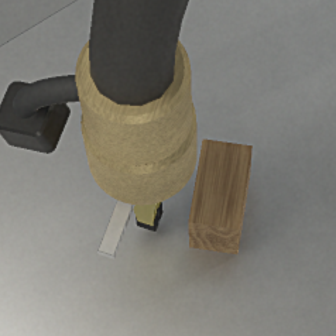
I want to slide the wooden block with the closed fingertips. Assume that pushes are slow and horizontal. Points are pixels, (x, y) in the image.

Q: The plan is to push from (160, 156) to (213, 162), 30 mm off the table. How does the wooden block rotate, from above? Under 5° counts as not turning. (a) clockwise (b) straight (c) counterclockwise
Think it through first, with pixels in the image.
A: In the image, it goes mostly right.
The center of mass is at (220, 197).
The push's line passes above the center of mass.
Pushing right, above the center of mass, turns it clockwise.
Answer: a
